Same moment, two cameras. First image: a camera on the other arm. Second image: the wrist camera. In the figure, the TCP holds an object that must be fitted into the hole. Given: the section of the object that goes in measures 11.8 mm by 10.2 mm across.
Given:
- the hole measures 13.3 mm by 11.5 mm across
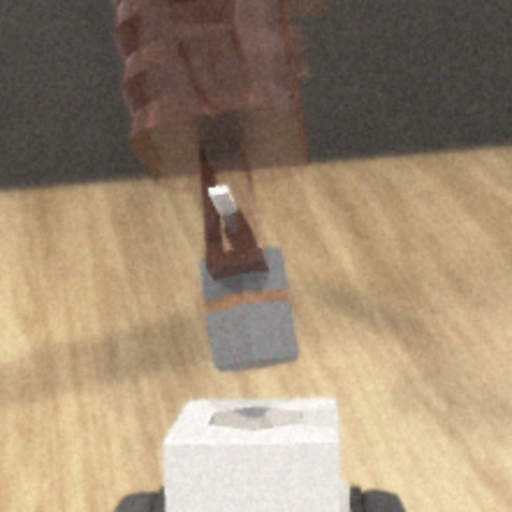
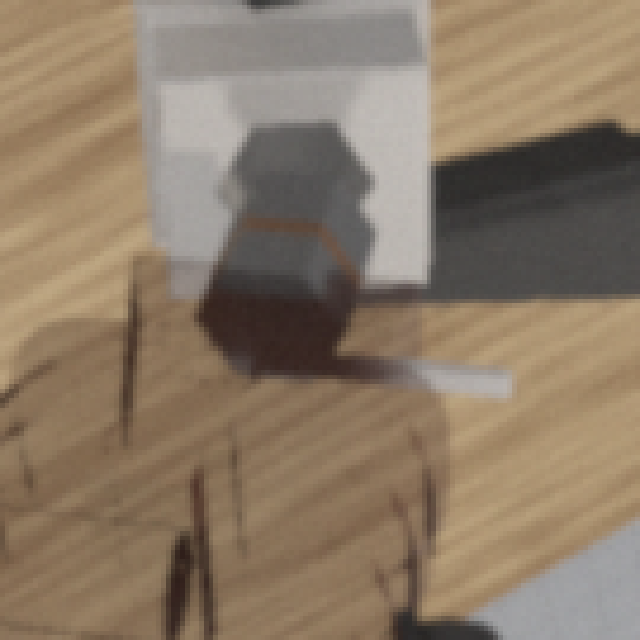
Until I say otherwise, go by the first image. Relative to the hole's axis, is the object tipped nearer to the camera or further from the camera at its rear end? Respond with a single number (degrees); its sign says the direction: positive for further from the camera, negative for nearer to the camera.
17

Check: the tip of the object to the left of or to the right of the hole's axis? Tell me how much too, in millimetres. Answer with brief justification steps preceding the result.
Tip at (257, 364), hole at (256, 417)
Gap along the axis ≈ 6.8 mm
Pushed straight in, it lands at (259, 418)
Its miss has a component of 2.3 px to the right
Scale that way ≈ 8.03 px/mm
Offset = 2.3 / 8.03 = 0.3 mm
So: 0.3 mm right

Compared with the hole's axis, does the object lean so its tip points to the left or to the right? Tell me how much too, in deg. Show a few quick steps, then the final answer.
Tip at (257, 364)
30 mm back along its center line: (221, 128)
If it were straight, that would be at (251, 111)
The difference has a component of 30.9 px to the left
At about 8.3 px/mm, that's 30.9 / 8.3 = 3.7 mm
Its rear end leans asin(3.7 / 30) = 7° that way, so its tip points to the right
So: 7° right

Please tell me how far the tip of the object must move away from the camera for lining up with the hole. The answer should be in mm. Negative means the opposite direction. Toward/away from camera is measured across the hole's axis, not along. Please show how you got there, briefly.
The first image: tip at (257, 364), hole at (256, 417)
The second image: tip at (305, 222), hole at (295, 187)
Let g be the gap along the axis, d the offset away from the first image's camera, and s the offset to the right in the first image
s ≈ 0.3 mm
In the first image it looks 6.5 mm out along the axis: 0.97 g + 0.23 d = 6.5
In the second image it looks 0.4 mm across the axis (right is positive): -1.0 d + 0.03 s = 0.4
Solving: g = 6.8 mm, d = -0.4 mm
So: 0.4

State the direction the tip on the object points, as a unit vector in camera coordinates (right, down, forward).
[0.15, 0.99, -0.06]

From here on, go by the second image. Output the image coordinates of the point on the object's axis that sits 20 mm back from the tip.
(249, 383)

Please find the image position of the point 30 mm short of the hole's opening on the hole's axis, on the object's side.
(323, 380)

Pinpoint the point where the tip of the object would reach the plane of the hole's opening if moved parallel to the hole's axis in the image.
(300, 183)

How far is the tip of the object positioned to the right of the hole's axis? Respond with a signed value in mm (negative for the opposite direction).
0.4

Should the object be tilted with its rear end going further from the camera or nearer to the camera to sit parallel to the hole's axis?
Nearer

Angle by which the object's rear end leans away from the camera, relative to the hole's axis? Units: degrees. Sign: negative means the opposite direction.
7
